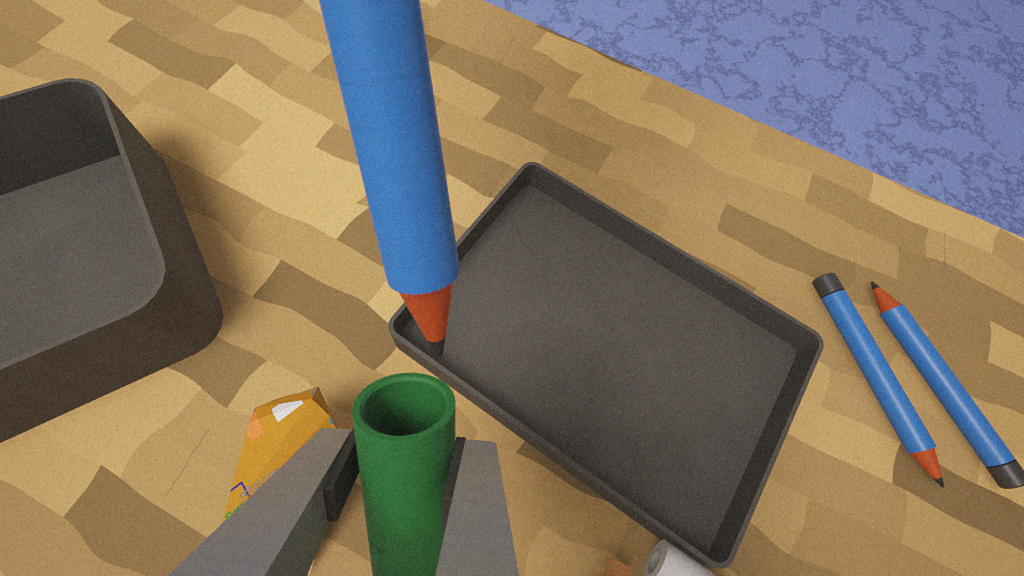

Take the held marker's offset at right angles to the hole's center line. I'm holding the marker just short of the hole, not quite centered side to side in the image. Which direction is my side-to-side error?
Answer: Rightward.
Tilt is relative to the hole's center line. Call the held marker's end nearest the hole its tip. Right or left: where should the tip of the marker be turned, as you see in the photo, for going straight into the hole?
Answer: left
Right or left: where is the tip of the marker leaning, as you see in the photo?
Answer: right
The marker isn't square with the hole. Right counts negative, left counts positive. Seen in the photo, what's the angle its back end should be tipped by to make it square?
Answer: -7.9°
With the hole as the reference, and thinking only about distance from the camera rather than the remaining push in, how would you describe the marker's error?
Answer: Further from the camera than the target
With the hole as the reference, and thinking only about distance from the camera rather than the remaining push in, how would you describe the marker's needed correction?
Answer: Closer to the camera
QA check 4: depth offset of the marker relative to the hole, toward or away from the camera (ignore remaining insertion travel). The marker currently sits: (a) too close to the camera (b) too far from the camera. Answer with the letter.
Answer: b
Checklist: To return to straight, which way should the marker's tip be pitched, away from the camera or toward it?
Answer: The tip should be pitched 3.0° toward the camera.
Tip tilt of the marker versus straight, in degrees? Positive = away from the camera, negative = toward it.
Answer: +3.0°
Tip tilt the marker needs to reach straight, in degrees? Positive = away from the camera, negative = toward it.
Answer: -3.0°
